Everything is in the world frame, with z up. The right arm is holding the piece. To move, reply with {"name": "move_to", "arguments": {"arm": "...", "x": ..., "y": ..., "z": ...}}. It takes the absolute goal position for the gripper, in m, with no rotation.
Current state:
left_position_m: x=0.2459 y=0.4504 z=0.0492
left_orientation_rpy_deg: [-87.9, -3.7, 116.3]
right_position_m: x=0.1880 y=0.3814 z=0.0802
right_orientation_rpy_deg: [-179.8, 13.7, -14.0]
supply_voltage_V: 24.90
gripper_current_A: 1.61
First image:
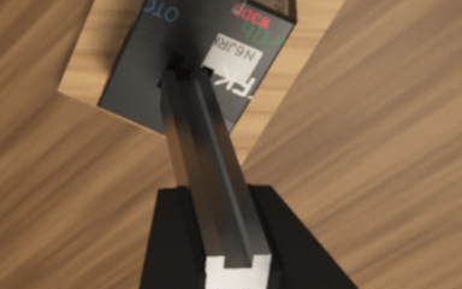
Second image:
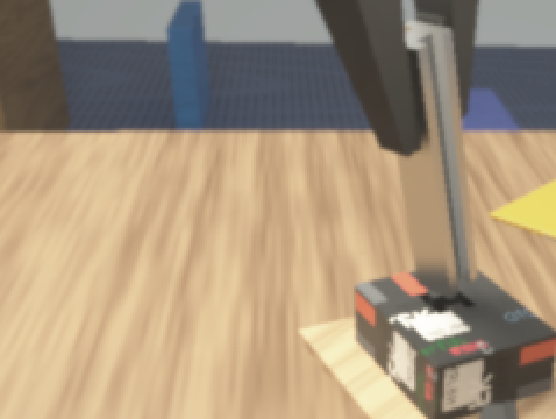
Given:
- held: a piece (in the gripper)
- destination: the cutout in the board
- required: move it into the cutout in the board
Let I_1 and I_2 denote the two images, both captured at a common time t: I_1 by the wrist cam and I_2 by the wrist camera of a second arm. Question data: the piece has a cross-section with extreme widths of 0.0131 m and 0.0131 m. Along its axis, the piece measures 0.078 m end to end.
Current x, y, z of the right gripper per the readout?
x=0.1880 y=0.3814 z=0.0802
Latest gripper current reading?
1.61 A
